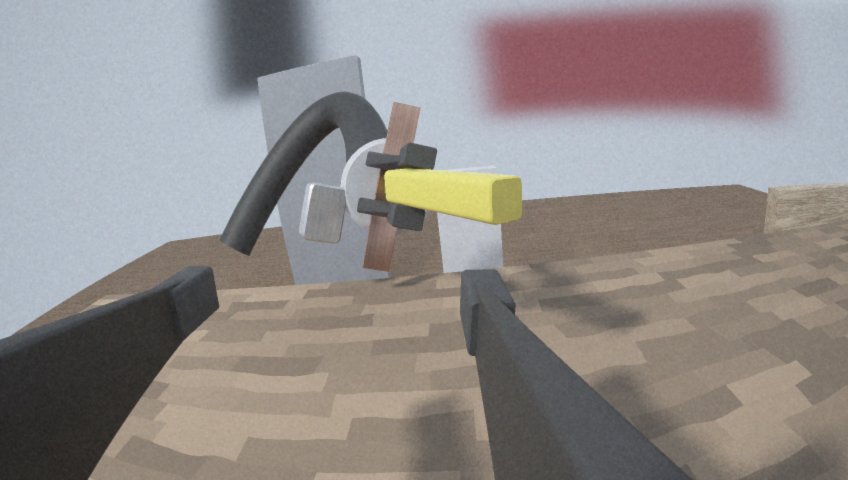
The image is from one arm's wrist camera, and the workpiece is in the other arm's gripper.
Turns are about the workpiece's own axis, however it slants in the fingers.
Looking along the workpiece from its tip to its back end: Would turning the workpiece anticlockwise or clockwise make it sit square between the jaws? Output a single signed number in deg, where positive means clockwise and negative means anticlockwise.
16.7
